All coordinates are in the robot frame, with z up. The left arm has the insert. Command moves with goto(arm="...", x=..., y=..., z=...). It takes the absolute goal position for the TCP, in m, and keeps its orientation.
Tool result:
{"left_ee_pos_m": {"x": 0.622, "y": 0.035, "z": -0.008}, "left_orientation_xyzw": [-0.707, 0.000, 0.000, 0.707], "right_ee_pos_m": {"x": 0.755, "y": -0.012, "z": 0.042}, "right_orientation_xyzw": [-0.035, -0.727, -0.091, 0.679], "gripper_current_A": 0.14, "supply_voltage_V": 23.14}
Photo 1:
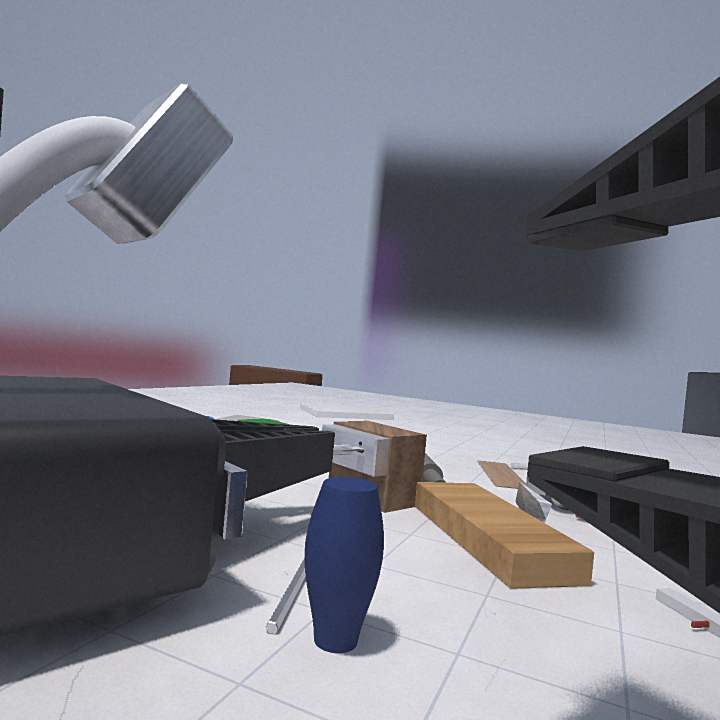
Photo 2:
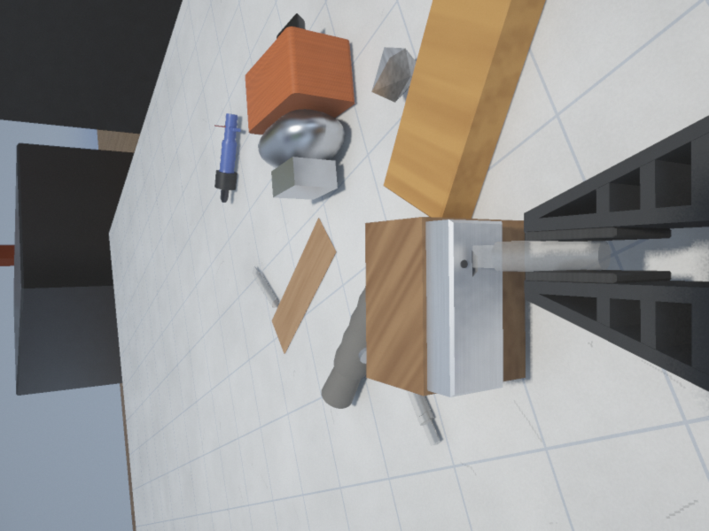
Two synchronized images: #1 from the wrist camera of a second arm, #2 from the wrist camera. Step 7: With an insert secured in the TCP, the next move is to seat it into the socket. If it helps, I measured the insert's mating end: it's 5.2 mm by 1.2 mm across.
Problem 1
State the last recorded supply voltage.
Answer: 23.14 V
